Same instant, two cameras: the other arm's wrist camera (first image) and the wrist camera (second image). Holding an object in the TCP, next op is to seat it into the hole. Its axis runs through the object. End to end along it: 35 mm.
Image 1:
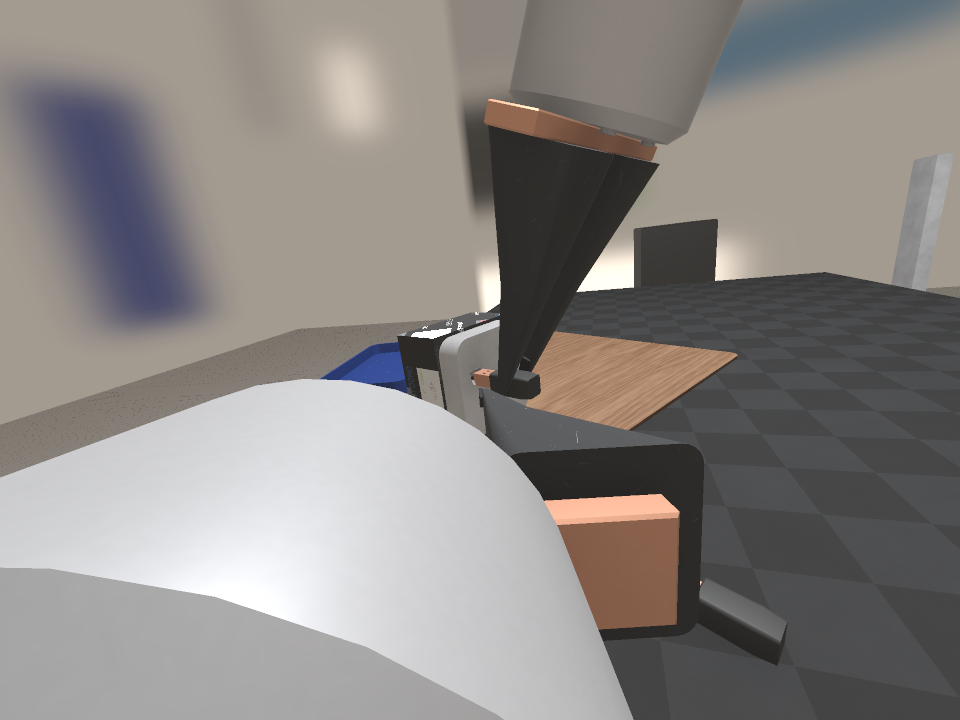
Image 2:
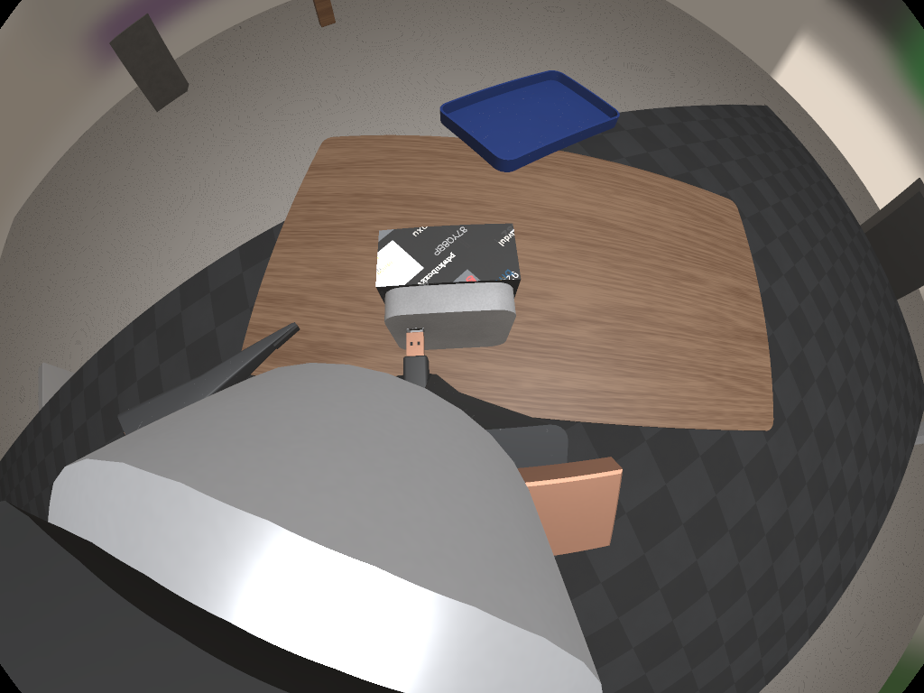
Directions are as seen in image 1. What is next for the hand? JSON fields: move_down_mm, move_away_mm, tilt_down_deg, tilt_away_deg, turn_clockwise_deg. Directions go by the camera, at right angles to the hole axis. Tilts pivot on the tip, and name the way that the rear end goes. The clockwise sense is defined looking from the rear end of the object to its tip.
{"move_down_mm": -0.2, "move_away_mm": -0.1, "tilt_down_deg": 0, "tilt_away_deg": 0, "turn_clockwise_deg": 0}
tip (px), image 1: x=478, y=377
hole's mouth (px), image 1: x=476, y=376
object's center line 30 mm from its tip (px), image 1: x=525, y=385
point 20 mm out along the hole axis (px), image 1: x=506, y=381
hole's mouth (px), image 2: x=415, y=331
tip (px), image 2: x=415, y=334
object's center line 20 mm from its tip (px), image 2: x=416, y=375
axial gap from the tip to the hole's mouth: 2 mm
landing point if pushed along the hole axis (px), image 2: x=415, y=331
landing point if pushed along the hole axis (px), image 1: x=476, y=377

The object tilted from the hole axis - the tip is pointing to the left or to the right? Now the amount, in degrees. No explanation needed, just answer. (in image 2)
0 degrees
